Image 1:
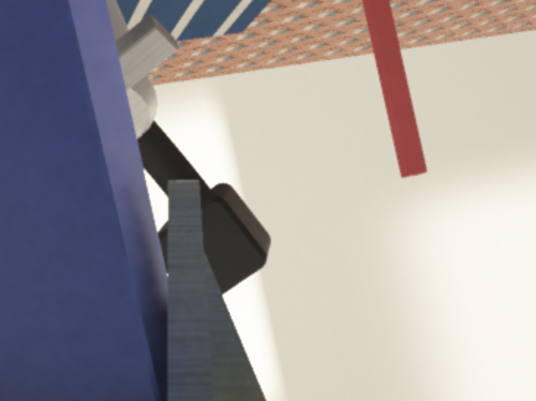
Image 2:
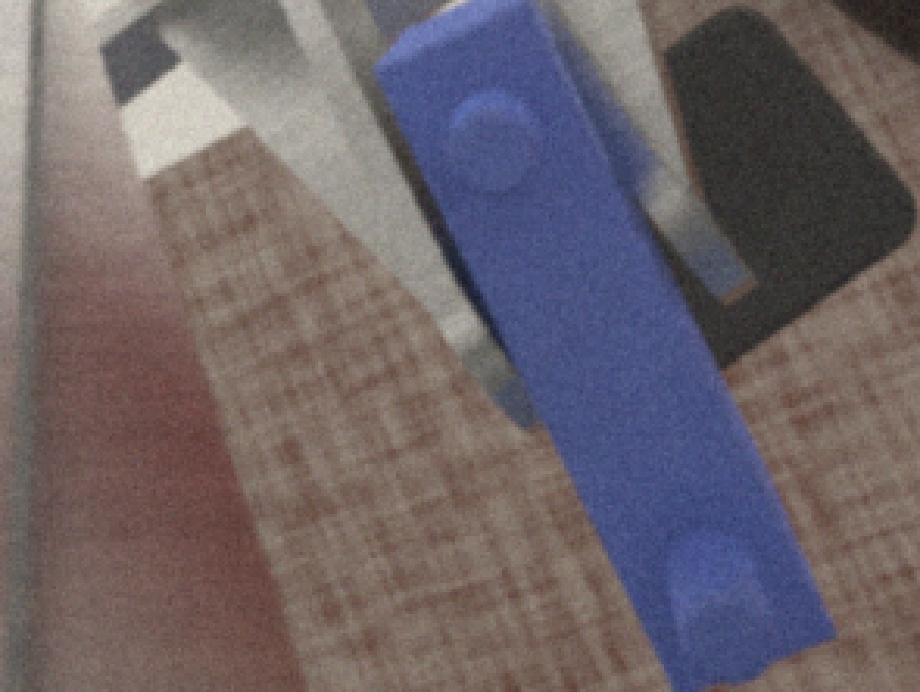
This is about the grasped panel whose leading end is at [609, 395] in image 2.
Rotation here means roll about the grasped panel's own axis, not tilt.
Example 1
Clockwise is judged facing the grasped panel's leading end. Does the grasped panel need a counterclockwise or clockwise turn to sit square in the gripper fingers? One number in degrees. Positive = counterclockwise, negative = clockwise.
+11

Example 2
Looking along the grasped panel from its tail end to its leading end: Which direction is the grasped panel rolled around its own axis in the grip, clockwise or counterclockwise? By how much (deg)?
11° counterclockwise

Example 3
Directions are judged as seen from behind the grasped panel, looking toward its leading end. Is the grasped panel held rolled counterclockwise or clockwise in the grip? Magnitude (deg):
11° counterclockwise

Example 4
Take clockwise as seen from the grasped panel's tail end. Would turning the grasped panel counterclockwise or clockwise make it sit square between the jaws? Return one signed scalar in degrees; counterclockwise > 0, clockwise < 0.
-11
